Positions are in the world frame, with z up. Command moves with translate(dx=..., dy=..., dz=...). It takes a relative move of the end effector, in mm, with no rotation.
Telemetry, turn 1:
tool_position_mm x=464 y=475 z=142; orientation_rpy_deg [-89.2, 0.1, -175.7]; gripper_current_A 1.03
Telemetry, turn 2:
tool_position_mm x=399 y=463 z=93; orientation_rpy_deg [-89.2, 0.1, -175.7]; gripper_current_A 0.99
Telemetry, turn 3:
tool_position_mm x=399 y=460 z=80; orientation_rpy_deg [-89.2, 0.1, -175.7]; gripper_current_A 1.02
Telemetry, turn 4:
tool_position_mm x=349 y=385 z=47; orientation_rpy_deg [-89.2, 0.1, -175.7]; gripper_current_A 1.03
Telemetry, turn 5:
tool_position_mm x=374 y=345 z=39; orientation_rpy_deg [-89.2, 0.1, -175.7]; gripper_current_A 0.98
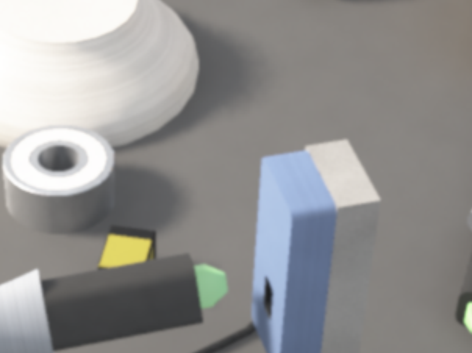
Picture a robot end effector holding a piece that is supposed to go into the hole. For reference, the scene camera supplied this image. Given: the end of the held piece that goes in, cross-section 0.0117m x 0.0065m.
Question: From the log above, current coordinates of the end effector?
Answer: x=374 y=345 z=39
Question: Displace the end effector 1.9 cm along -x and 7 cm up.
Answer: translate(dx=-19, dy=0, dz=70)
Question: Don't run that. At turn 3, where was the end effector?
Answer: x=399 y=460 z=80
